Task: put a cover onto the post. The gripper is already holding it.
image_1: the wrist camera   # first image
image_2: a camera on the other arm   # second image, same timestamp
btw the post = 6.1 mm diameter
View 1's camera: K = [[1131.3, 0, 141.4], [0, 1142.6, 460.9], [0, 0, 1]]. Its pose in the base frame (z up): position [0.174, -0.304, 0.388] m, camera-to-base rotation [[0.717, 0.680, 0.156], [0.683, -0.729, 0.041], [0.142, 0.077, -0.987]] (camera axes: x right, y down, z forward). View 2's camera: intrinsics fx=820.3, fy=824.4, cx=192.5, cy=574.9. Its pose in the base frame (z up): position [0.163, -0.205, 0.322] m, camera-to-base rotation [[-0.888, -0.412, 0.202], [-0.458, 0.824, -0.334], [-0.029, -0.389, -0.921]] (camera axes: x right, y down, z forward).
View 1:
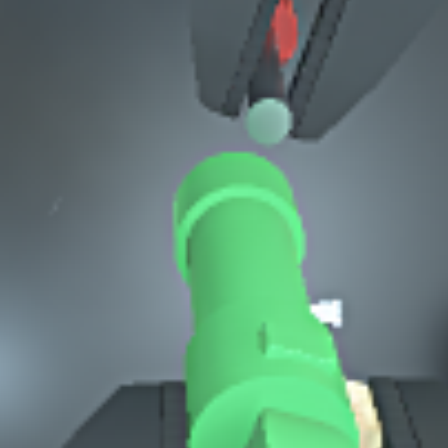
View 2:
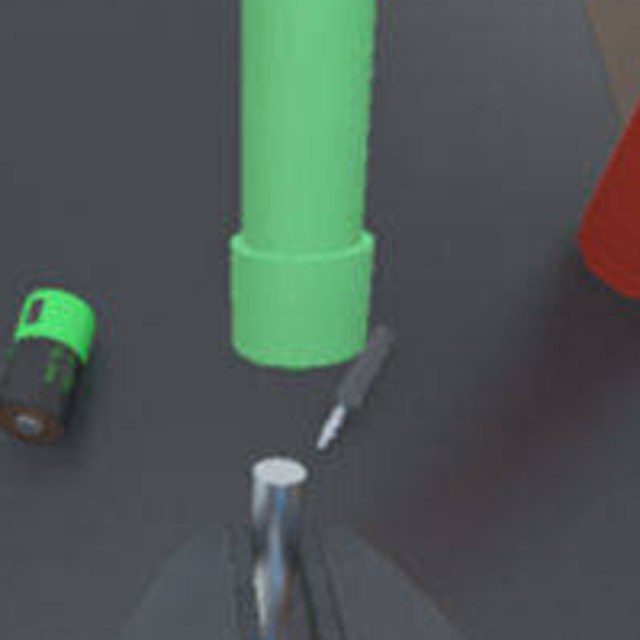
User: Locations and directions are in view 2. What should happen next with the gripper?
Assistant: Swing the cover's back end 3° to the right, pivoting on its leading end. Move the cover 1 mm to the left and 9 mm toward the viewer. Then guide it straight on.
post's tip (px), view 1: (268, 122)
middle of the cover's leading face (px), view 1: (233, 210)
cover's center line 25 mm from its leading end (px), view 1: (248, 297)
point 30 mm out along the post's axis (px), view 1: (279, 205)
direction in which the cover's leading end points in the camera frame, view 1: [0.00, -0.57, 0.83]
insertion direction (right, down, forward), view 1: [0.05, -0.56, 0.83]
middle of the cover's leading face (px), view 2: (298, 343)
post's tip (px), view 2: (279, 471)
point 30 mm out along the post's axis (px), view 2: (300, 202)
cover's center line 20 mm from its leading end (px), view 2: (304, 158)
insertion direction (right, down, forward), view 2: [-0.01, 0.81, 0.58]
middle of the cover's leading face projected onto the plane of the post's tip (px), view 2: (290, 439)
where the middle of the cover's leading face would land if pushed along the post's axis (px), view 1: (232, 176)
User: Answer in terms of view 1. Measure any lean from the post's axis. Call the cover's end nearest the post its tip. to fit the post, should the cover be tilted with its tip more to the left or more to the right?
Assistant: right
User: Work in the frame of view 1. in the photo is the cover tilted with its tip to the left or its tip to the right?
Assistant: left
